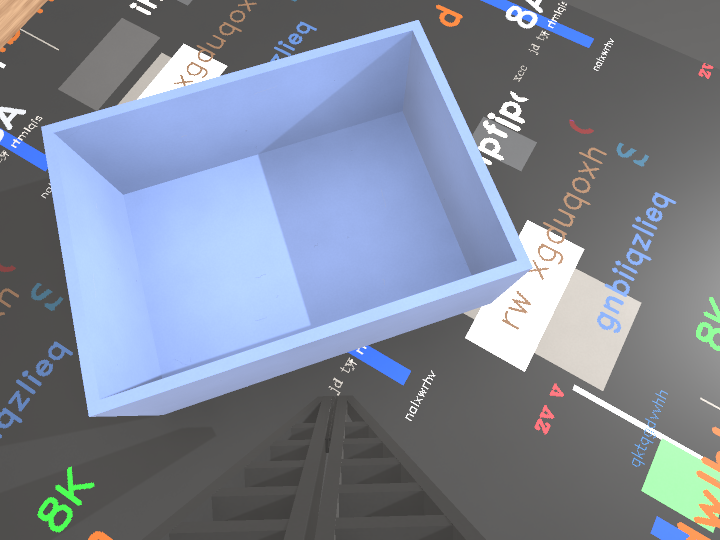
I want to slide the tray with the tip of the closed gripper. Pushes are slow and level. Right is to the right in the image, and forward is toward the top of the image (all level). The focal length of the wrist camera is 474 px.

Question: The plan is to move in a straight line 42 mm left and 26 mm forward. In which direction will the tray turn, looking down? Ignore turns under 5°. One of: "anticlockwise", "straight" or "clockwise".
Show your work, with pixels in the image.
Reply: The push goes from [335, 401] to [219, 325].
In the image, it goes mostly left.
The center of mass is at [289, 229]. Projected to the push's height, it's at [281, 211].
The push's line passes below the center of mass.
Pushing left, below the center of mass, turns it clockwise.
Answer: clockwise
